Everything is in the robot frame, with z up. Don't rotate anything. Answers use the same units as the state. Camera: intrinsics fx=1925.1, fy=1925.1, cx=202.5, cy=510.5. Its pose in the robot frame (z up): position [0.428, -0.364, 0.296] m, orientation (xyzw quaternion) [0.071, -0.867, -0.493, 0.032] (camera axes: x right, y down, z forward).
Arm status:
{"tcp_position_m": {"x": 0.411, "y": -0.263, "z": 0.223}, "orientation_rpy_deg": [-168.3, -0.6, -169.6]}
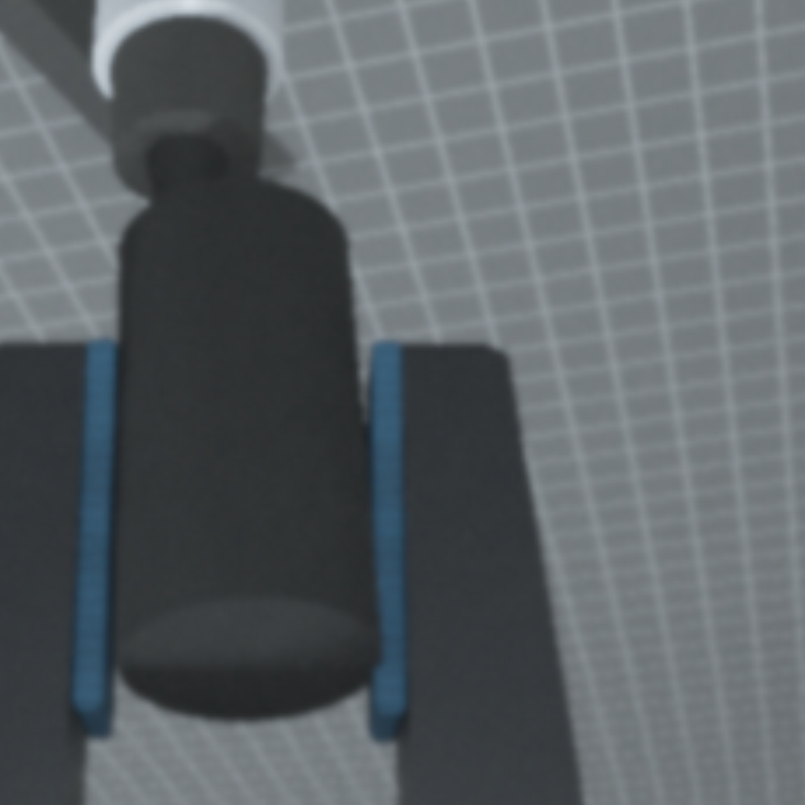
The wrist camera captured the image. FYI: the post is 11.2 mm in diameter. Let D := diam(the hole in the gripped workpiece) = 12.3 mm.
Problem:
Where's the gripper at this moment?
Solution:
{"x": 0.411, "y": -0.263, "z": 0.223}

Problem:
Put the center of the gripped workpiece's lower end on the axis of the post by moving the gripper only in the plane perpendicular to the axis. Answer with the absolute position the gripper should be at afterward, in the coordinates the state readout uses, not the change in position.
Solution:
{"x": 0.415, "y": -0.265, "z": 0.223}
